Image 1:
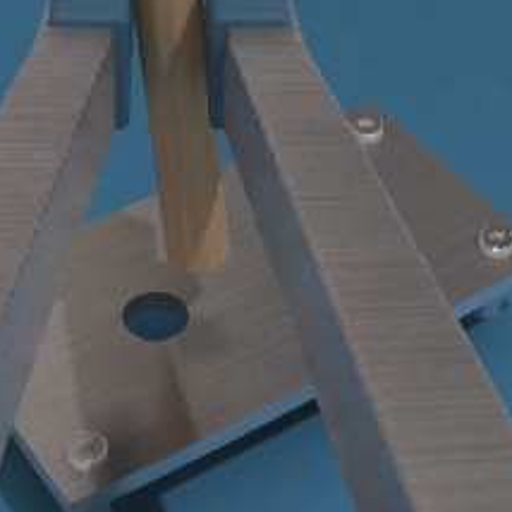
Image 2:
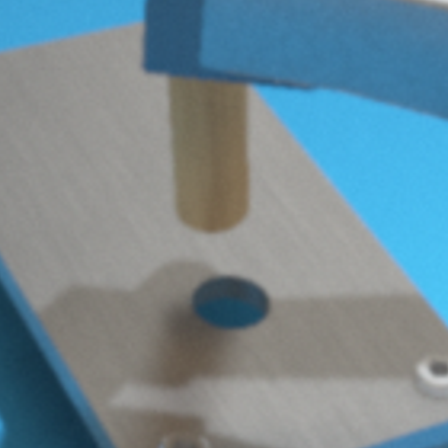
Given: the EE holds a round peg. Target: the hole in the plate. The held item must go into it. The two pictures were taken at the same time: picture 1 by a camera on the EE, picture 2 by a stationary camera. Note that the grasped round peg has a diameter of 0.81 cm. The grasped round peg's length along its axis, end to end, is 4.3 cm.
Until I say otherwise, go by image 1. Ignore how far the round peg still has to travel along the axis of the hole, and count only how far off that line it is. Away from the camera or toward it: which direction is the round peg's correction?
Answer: Toward the camera.
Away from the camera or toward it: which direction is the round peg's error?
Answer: Away from the camera.
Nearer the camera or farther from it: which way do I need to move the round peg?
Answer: Nearer the camera.
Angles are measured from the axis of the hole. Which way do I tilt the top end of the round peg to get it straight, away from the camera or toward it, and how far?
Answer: Toward the camera, 5 degrees
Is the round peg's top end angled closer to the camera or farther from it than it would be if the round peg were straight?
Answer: It's angled farther from the camera.
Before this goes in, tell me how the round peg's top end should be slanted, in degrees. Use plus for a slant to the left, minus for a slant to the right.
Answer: -6°
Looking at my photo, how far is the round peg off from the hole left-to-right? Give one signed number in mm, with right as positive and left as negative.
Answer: +6 mm
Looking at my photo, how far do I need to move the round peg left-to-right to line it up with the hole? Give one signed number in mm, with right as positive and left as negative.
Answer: -6 mm
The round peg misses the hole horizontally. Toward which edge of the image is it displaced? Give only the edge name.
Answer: right
